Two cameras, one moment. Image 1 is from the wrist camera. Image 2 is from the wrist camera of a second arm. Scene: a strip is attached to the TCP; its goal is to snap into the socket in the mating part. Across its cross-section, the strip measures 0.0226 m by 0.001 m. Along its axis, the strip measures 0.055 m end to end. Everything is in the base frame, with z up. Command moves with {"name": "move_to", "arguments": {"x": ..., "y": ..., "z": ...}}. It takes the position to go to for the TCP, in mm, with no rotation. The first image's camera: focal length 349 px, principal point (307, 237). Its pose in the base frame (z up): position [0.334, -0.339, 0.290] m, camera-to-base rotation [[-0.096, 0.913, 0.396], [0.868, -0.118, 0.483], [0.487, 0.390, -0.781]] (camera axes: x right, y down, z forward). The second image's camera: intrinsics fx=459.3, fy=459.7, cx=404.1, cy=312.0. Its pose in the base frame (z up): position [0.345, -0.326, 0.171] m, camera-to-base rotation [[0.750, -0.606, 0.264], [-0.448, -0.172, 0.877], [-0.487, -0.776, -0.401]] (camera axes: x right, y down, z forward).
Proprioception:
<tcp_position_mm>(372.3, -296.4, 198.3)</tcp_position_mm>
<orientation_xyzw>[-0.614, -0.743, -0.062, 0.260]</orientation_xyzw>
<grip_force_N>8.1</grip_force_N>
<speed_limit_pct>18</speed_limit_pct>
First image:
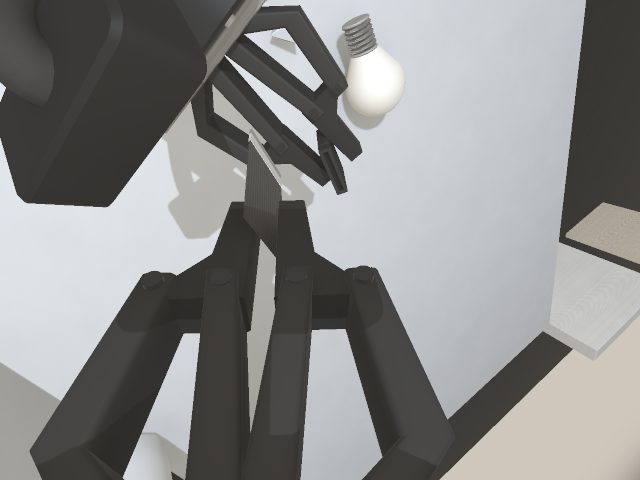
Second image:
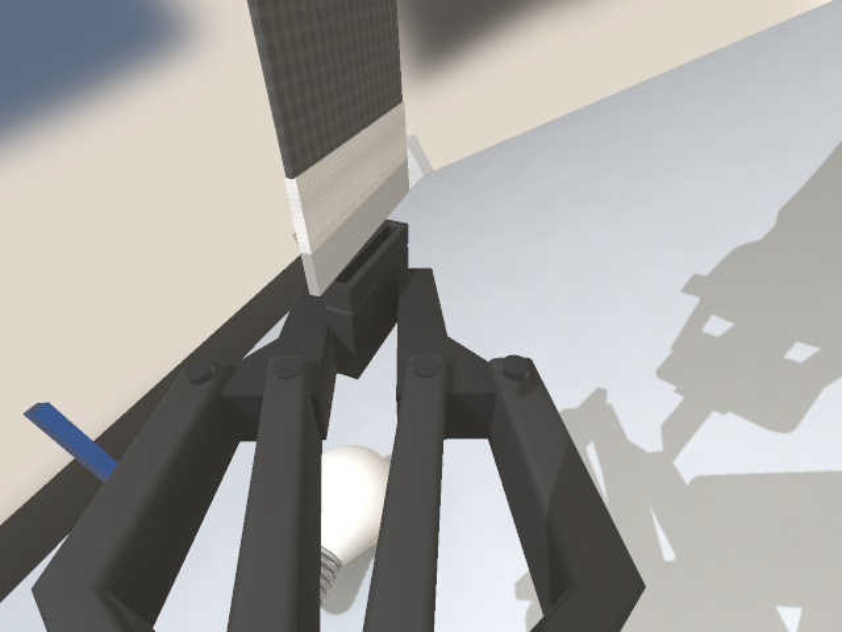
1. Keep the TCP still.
{"name": "move_to", "arguments": {"x": 372.3, "y": -296.4, "z": 198.3}}
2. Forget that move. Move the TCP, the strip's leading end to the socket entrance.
{"name": "move_to", "arguments": {"x": 384.8, "y": -253.2, "z": 185.0}}
